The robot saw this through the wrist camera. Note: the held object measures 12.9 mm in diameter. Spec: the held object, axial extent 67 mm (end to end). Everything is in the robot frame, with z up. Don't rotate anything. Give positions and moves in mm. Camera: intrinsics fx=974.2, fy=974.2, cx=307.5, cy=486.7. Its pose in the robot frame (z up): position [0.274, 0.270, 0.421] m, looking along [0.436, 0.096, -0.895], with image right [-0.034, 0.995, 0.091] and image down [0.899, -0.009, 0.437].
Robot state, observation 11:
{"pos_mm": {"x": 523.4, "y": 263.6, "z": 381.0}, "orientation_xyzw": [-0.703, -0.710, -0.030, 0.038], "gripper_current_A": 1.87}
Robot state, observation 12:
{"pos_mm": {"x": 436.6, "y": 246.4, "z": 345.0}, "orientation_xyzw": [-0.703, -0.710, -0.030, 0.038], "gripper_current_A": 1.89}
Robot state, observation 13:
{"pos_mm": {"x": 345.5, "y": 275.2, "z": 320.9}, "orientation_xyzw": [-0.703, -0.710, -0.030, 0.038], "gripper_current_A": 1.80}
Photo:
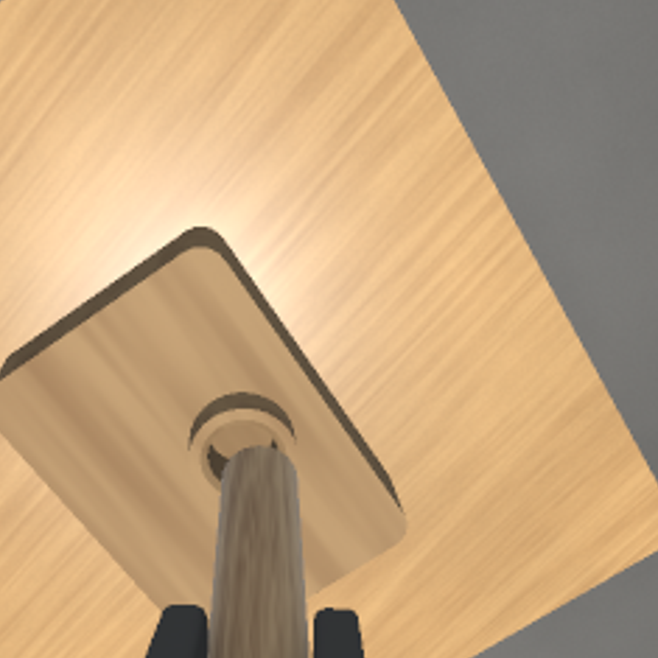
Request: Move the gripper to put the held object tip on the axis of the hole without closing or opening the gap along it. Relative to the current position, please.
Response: {"x": 1.8, "y": -2.4, "z": 0.0}
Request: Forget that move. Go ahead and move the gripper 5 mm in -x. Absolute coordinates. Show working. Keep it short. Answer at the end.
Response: Now at {"x": 345.5, "y": 275.2, "z": 320.9}
Move by {"x": -5.0, "y": 0.0, "z": 0.0}
x: 345.5 - 5.0 = 340.5
y: 275.2 + 0.0 = 275.2
z: 320.9 + 0.0 = 320.9
So: {"x": 340.5, "y": 275.2, "z": 320.9}
